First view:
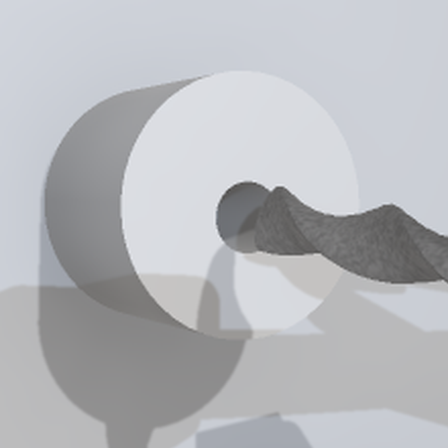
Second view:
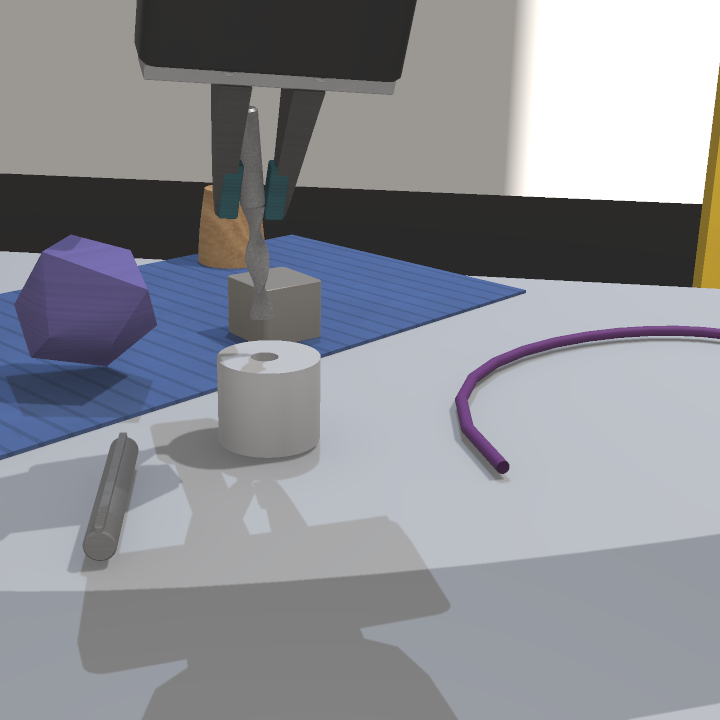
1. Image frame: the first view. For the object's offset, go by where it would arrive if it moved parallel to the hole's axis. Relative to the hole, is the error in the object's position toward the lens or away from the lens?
Toward the lens
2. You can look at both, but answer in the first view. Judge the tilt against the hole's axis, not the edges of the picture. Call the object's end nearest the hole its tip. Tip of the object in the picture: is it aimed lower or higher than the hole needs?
higher
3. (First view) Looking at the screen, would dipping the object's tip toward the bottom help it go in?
Yes
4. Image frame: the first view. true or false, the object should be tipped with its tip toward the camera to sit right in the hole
false
